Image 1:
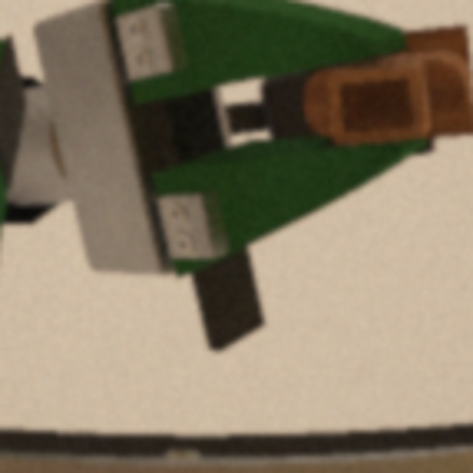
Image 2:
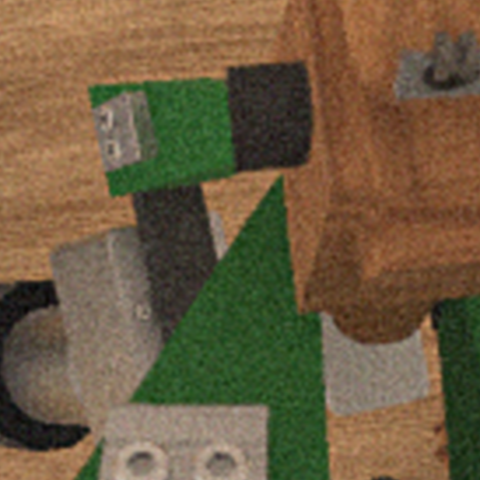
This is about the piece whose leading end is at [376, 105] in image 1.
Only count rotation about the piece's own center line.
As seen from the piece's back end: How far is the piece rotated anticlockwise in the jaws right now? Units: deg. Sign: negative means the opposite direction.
6
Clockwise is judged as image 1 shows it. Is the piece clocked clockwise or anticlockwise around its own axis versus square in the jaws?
Clockwise
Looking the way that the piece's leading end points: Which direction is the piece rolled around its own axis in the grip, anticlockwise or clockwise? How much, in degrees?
6° anticlockwise
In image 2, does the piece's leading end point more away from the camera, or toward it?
Away
